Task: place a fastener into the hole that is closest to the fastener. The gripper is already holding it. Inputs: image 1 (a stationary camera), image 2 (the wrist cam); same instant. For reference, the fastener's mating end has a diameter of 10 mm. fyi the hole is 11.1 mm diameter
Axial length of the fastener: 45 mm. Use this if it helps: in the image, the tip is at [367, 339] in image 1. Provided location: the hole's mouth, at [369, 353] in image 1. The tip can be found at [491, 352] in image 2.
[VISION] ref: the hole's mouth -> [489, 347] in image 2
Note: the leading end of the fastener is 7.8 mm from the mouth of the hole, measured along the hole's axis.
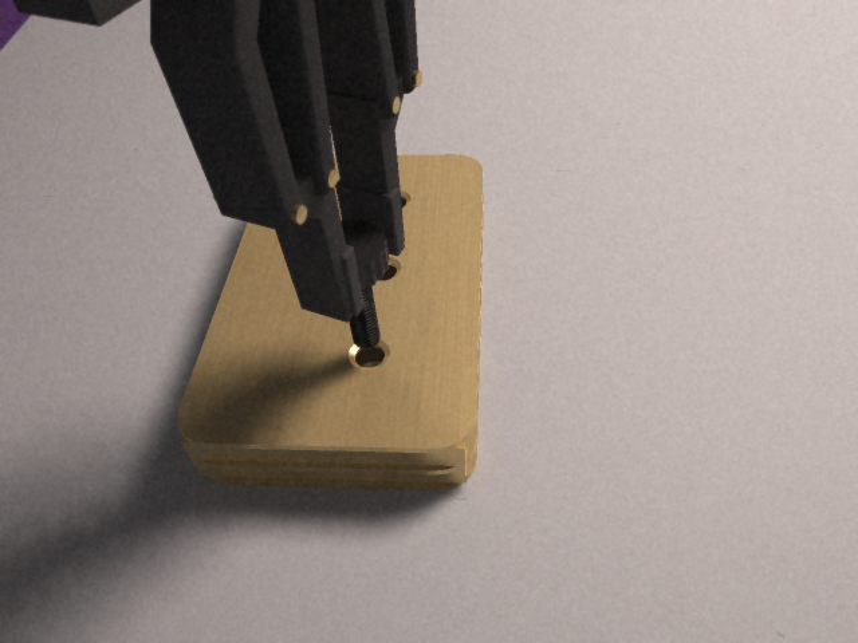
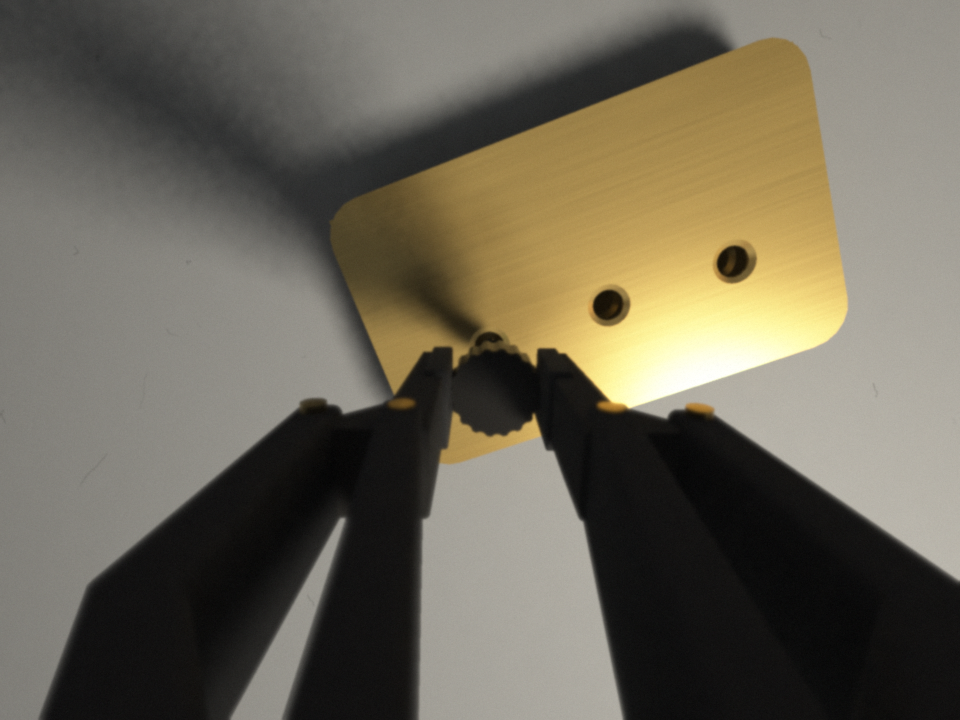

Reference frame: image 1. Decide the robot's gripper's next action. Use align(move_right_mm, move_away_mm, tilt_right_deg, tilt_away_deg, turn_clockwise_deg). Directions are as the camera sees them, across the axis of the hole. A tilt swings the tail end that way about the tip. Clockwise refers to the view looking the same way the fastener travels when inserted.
align(-0.2, -0.3, 0, 0, 0)

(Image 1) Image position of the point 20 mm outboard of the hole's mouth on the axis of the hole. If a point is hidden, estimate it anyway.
[361, 316]

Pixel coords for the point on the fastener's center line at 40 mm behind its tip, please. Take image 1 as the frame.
[350, 256]

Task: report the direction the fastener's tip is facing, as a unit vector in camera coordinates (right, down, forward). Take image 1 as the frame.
[0.07, 0.67, 0.74]

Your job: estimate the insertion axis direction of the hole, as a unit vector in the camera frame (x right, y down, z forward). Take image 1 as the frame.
[0.06, 0.67, 0.74]

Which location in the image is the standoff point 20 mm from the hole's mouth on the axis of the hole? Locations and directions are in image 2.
[491, 361]

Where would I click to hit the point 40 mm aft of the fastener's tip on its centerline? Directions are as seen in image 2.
[495, 387]

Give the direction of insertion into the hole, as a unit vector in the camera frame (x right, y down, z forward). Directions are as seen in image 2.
[0.01, -0.26, 0.97]

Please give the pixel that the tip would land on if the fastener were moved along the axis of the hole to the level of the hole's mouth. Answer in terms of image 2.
[490, 347]

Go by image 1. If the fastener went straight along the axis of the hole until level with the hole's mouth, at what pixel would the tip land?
[369, 353]
